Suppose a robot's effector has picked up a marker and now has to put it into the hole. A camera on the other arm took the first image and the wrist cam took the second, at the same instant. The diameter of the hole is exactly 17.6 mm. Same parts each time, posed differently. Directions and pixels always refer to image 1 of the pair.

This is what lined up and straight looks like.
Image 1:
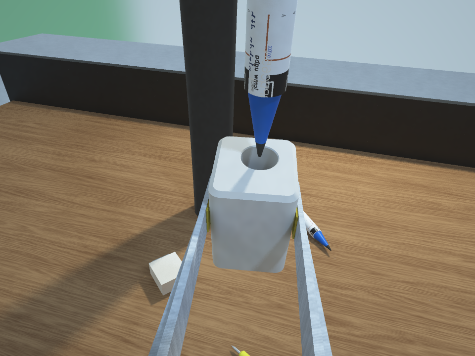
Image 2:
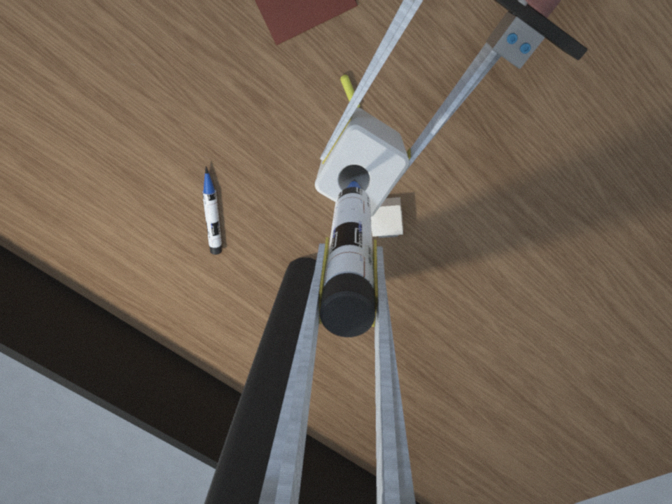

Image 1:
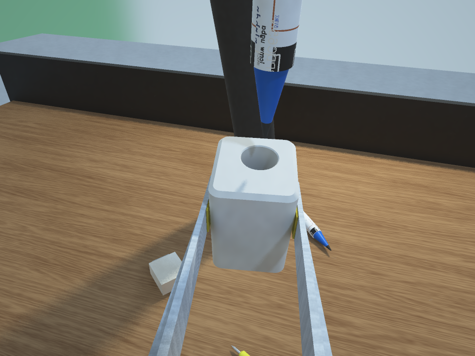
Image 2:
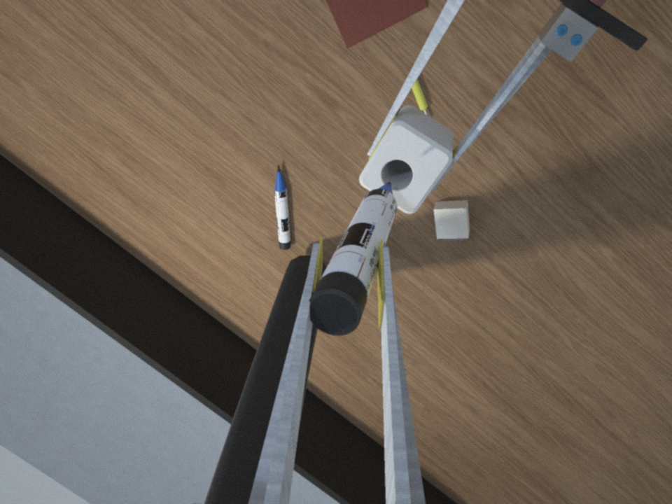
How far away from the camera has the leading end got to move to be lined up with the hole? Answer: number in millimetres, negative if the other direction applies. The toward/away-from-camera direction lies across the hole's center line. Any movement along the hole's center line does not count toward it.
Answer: -3.1
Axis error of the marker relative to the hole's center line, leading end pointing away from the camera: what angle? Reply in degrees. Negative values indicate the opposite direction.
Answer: 0
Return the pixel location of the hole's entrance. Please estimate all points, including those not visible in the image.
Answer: (259, 157)

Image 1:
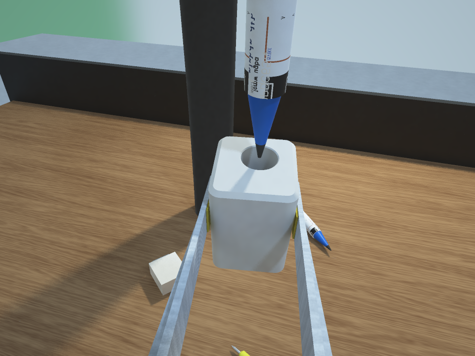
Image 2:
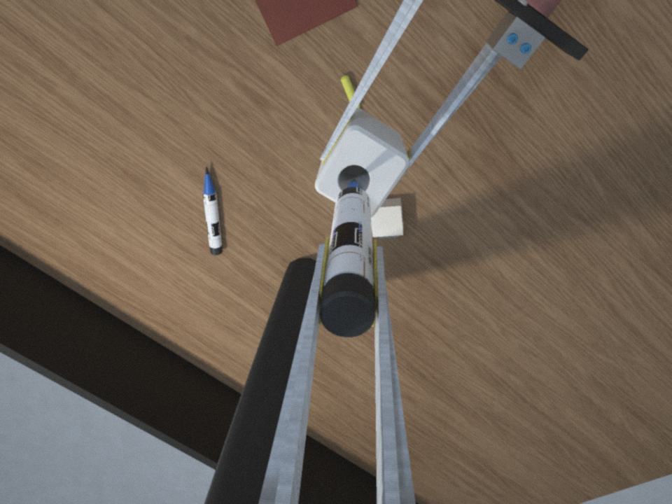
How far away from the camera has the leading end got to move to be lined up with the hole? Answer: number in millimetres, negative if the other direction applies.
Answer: +0.1
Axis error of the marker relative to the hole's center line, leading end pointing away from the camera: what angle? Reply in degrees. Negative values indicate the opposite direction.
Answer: 0
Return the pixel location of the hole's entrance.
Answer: (259, 157)
